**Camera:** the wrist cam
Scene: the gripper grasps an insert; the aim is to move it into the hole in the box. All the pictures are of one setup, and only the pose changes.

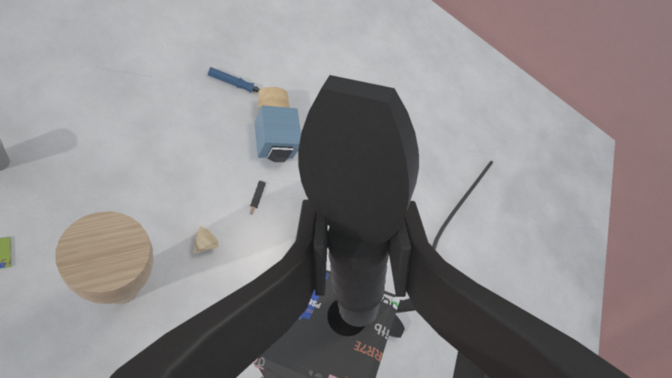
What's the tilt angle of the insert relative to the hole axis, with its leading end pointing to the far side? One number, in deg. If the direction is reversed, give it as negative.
1
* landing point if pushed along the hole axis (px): [358, 310]
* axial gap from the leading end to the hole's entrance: 2.9 mm

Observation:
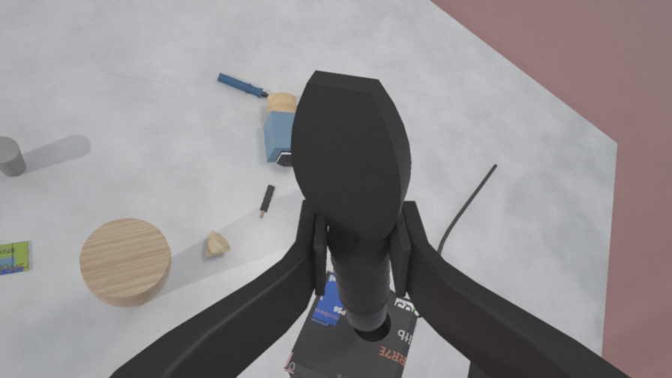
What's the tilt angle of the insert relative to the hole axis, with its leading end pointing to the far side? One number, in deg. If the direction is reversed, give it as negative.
0
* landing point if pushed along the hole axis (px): [364, 324]
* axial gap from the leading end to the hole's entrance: 11.3 mm

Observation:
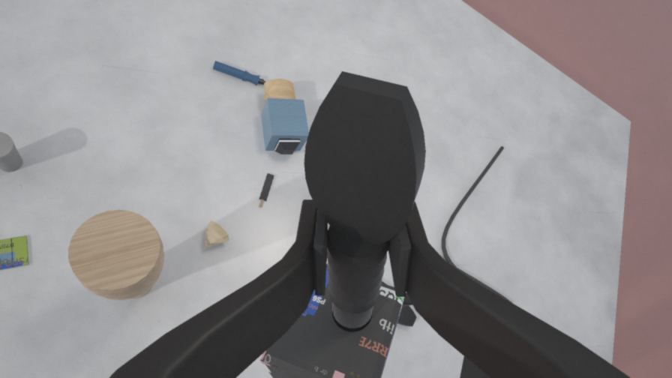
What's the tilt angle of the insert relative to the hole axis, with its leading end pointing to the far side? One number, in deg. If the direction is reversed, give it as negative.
-2
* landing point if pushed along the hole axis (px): [352, 311]
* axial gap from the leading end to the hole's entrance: 2.3 mm

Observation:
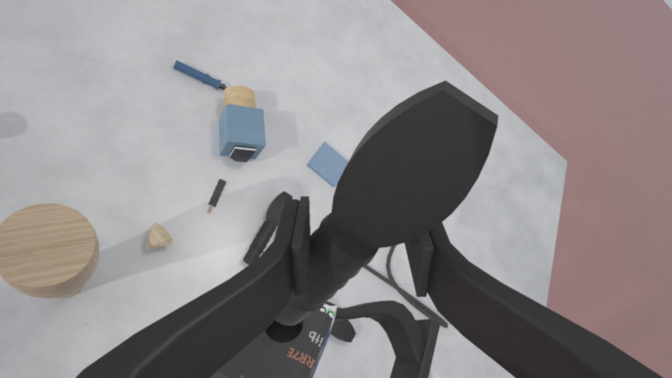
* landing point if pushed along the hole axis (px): [287, 319]
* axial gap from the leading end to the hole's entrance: 11.9 mm

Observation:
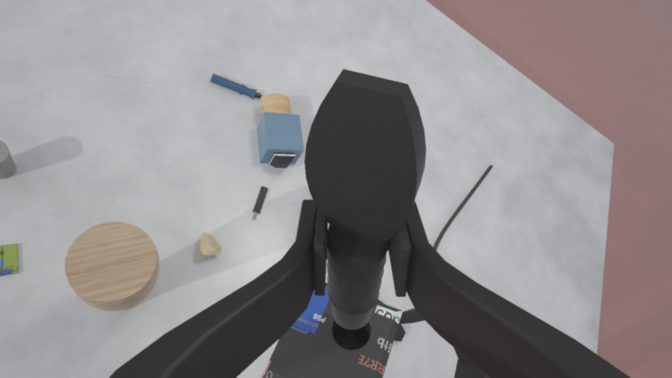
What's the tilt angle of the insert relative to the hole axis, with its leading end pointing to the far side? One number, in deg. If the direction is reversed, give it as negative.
-1
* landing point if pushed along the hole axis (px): [350, 322]
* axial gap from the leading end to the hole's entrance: 11.2 mm

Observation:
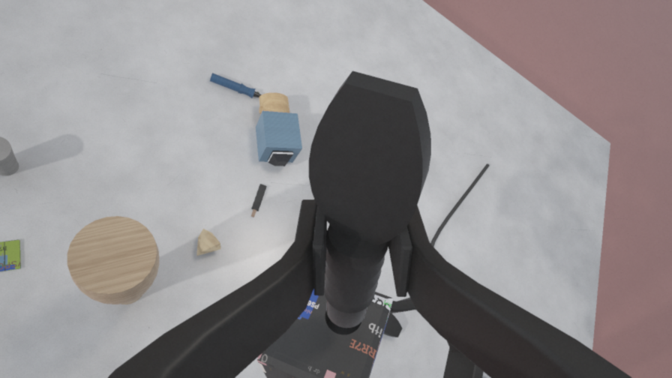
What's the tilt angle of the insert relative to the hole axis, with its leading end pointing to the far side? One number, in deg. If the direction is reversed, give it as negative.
0
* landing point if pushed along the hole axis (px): [345, 323]
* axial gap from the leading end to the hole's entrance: 13.5 mm
